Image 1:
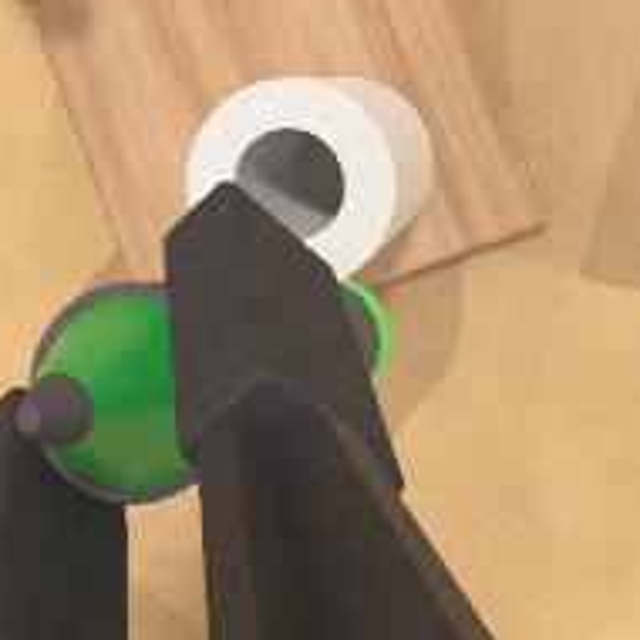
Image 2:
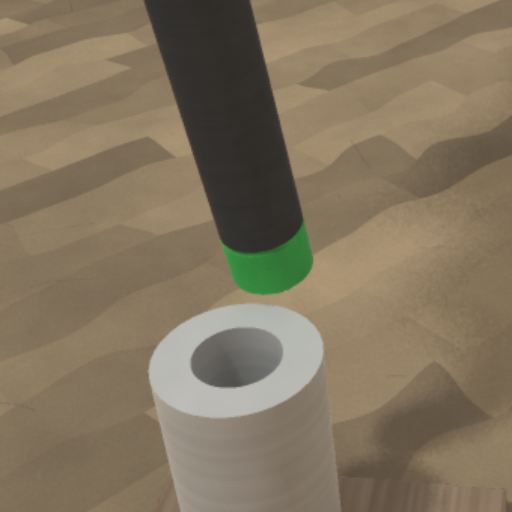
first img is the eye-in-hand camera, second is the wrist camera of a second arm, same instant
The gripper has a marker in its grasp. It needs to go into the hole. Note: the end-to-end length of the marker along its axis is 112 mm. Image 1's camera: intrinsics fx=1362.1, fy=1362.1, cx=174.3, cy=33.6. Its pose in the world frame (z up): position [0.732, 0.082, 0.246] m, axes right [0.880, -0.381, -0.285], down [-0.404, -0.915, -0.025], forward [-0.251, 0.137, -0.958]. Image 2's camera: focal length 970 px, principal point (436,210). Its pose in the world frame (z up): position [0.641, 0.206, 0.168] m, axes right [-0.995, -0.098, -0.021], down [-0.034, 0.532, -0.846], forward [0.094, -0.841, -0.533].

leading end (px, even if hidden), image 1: (333,336)
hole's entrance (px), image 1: (288,184)
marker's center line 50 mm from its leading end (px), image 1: (256,357)
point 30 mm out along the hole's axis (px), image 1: (237,205)
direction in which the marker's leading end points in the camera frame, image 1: [0.27, 0.17, 0.95]
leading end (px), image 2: (273,270)
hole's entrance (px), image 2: (237,356)
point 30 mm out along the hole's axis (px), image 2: (211,209)
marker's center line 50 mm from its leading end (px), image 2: (207,35)
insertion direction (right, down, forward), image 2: [0.02, 0.85, 0.53]
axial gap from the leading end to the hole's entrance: 3.2 mm
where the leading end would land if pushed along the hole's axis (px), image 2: (275,283)
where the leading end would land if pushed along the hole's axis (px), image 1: (337,331)
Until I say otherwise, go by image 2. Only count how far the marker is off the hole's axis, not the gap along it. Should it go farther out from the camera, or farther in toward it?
Farther in toward the camera, 19.4 mm.
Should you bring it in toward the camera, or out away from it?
In toward the camera
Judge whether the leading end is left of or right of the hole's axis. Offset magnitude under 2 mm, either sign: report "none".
right
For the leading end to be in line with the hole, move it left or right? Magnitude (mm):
left, 8.7 mm
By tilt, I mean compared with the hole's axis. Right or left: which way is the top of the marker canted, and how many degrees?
Left, 6 degrees
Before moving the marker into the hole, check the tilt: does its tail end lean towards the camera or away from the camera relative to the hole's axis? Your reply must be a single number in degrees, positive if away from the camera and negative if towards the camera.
-5
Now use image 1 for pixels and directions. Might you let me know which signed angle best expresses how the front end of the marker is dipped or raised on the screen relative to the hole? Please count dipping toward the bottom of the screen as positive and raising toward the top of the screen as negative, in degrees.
+8°
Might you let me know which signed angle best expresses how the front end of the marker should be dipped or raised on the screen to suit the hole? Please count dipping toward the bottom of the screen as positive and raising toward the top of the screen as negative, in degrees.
-8°
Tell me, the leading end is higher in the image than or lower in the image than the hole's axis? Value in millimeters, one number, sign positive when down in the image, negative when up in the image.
20.1
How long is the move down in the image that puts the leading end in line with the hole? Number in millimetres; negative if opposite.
-20.1
